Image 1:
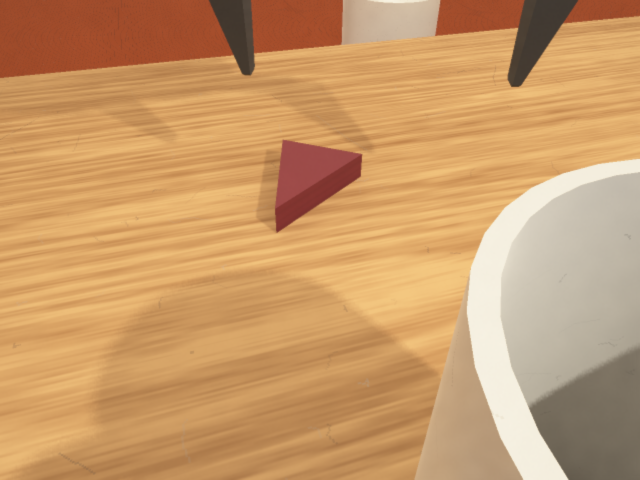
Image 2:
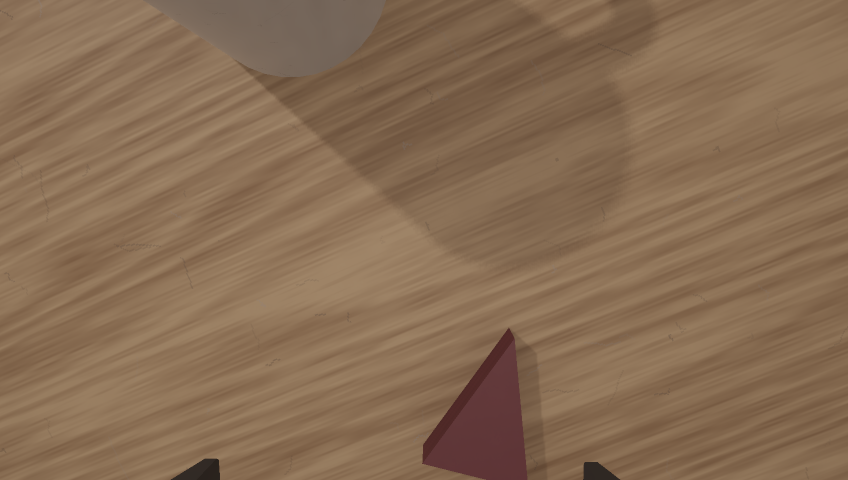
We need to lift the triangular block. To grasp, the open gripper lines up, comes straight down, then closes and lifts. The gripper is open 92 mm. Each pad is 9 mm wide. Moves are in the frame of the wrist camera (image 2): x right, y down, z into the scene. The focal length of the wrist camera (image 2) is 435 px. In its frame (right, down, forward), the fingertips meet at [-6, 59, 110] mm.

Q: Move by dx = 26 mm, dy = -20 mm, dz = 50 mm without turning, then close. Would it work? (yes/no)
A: yes

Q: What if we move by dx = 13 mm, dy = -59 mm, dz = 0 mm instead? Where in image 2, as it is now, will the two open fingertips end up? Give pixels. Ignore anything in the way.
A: [269, 240] and [634, 238]

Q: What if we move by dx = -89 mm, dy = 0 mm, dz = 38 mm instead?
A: [10, 413] and [276, 415]
